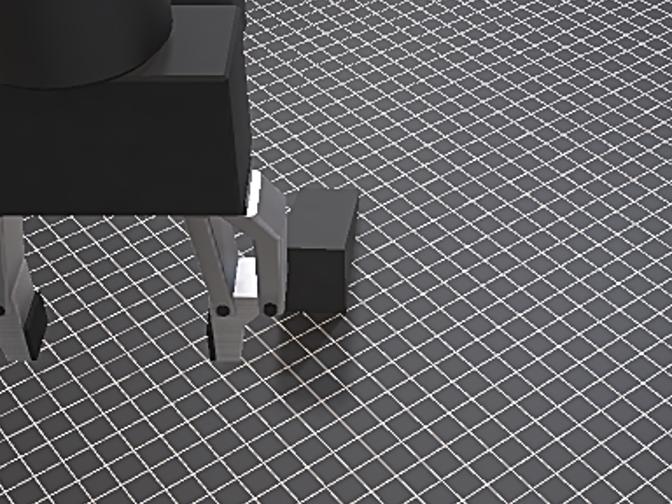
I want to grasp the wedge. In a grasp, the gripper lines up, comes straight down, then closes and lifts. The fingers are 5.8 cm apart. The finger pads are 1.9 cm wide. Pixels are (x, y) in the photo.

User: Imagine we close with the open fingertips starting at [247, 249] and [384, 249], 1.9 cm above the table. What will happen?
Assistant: It's held firmly, and lifts cleanly.
